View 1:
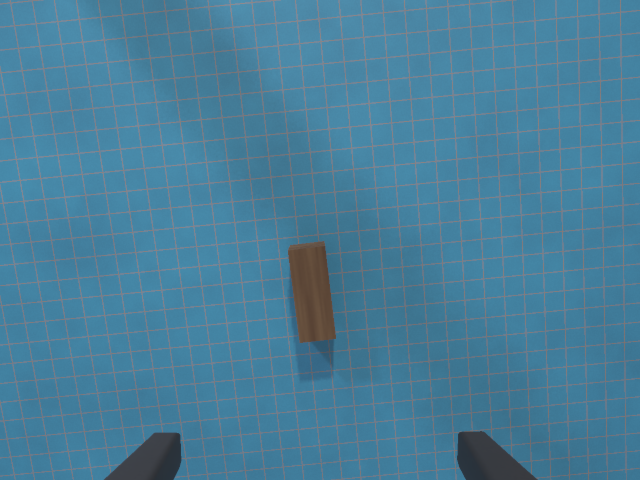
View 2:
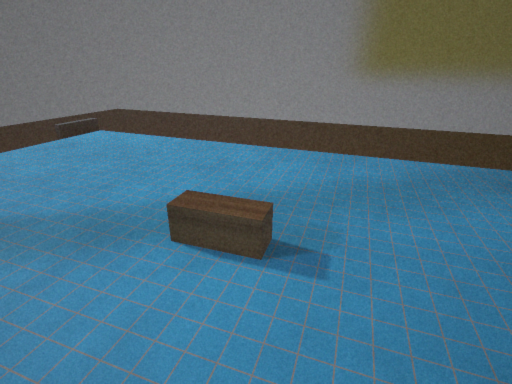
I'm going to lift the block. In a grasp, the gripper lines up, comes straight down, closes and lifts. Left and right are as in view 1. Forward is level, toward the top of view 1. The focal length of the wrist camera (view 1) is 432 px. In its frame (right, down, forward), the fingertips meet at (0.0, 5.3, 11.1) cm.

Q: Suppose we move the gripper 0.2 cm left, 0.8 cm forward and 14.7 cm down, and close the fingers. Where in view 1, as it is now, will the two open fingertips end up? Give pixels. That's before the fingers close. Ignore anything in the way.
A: (253, 287) and (373, 287)

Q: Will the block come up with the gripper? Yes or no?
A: Yes

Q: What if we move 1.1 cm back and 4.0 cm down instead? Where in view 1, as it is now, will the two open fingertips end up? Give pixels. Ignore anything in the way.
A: (217, 410) and (419, 409)

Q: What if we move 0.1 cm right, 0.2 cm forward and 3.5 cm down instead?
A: (216, 381) and (427, 381)

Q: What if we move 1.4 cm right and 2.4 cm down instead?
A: (248, 401) and (475, 400)

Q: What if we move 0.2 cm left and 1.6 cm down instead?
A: (192, 414) and (434, 414)

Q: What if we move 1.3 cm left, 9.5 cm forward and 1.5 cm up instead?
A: (75, 41) and (436, 43)

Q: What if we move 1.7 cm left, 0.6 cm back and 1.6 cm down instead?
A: (141, 434) and (382, 433)

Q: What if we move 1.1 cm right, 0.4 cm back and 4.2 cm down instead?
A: (248, 386) and (448, 385)
